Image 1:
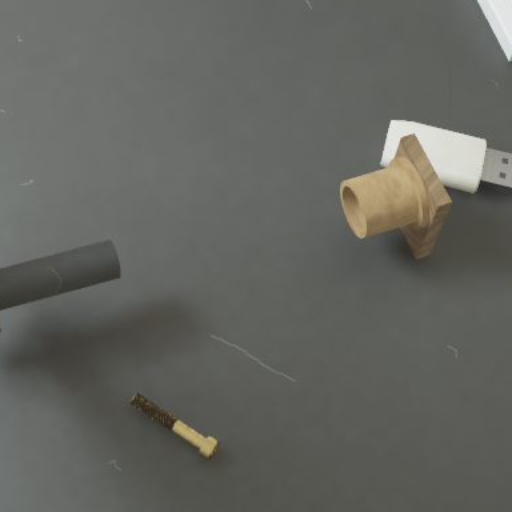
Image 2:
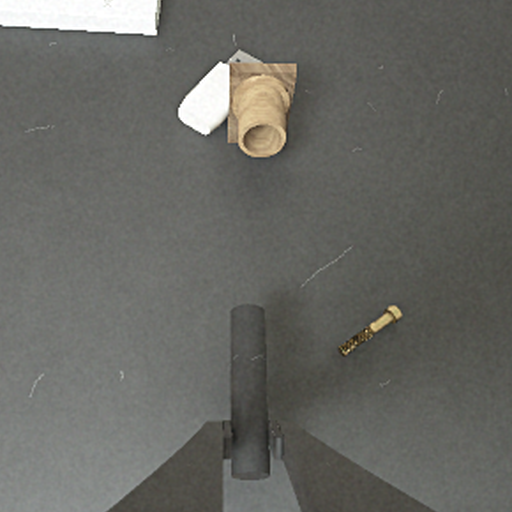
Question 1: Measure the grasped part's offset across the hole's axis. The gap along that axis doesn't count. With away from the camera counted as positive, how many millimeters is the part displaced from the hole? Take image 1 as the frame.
2 mm

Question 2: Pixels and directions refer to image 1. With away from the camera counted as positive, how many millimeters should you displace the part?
-2 mm

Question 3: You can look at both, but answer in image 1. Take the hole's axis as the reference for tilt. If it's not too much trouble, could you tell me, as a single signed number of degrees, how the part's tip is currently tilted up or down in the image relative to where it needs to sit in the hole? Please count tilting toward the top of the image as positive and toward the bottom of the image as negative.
-2°

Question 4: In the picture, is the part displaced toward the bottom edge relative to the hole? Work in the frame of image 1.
No

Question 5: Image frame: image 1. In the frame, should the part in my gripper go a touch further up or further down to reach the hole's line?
down

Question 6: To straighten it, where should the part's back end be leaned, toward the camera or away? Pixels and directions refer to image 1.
It should be leaned away from the camera.

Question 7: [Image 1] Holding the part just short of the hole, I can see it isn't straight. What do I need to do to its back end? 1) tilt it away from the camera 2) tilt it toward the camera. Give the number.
1
